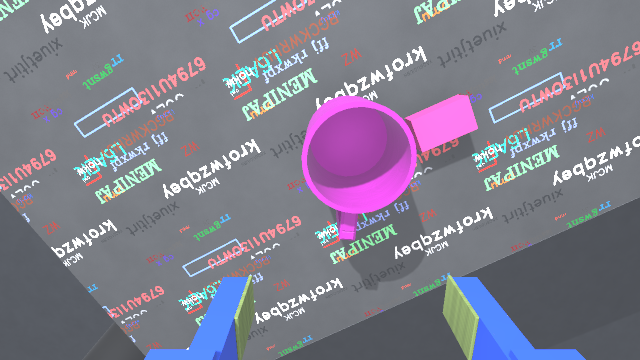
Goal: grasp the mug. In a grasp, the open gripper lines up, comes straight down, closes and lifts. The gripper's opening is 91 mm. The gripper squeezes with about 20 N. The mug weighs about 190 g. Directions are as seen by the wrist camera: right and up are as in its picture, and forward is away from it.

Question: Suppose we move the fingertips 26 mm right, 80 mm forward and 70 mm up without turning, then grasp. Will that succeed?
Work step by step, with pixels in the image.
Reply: Open fingertips: (312, 158) and (438, 158)
Their height above the table: 59 mm
Way in: a finger hits the mug at (309, 181).
Answer: No.
